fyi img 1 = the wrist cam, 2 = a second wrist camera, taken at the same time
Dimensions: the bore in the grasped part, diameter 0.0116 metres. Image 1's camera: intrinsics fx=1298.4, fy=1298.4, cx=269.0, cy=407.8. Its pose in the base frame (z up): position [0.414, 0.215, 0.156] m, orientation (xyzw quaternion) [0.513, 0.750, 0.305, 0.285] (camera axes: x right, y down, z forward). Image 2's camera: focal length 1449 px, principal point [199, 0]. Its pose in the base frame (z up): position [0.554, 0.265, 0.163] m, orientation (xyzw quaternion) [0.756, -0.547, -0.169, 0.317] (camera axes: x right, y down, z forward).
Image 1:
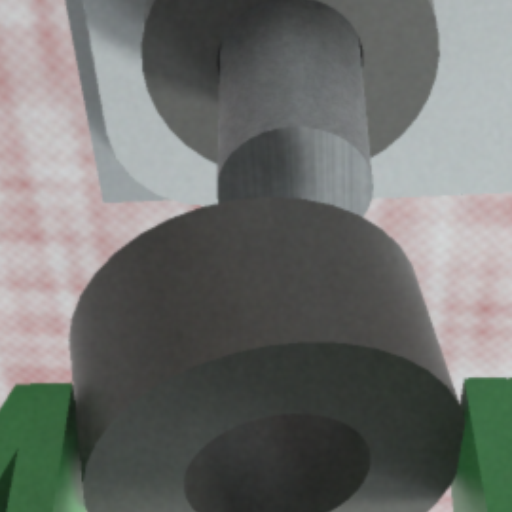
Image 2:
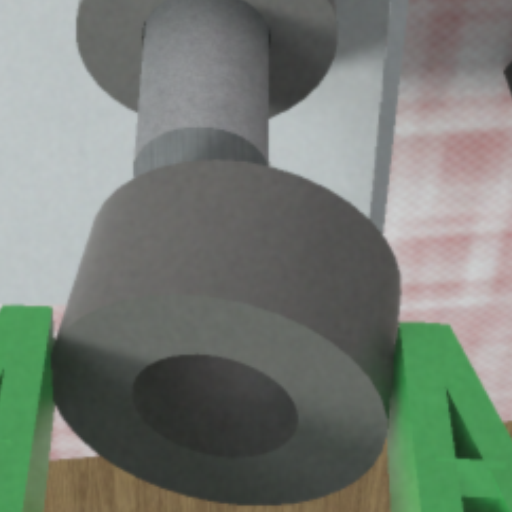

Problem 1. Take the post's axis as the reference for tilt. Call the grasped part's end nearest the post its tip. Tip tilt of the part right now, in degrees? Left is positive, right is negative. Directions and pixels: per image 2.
-9°

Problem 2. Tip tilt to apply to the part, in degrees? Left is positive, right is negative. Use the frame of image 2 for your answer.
+9°

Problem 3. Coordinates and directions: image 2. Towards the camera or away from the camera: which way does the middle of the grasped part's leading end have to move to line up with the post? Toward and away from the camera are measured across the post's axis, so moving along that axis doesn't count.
Away

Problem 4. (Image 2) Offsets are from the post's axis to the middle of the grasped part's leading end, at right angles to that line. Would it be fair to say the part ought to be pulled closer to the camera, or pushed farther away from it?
pushed

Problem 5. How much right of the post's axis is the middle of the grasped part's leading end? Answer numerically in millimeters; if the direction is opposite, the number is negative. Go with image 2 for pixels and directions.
3.5

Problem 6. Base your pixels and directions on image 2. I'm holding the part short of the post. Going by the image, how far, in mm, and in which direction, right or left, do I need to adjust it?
3.5 mm, left

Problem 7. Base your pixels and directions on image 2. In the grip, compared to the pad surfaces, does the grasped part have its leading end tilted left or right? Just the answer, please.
Right

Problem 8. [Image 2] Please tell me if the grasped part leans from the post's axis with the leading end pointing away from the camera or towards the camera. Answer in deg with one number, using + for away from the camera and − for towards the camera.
2

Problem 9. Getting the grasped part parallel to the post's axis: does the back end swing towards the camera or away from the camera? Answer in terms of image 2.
Away
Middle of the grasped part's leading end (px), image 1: [246, 330]
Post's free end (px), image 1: [294, 191]
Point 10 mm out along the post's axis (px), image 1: [298, 288]
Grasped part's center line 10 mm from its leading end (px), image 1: [271, 446]
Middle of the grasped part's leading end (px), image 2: [243, 269]
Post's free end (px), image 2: [200, 173]
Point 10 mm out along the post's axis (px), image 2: [197, 273]
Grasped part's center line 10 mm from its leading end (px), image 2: [219, 380]
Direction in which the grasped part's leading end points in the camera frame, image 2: [0.19, -0.63, 0.75]
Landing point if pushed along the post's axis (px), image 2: [244, 155]
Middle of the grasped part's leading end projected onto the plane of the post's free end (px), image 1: [247, 218]
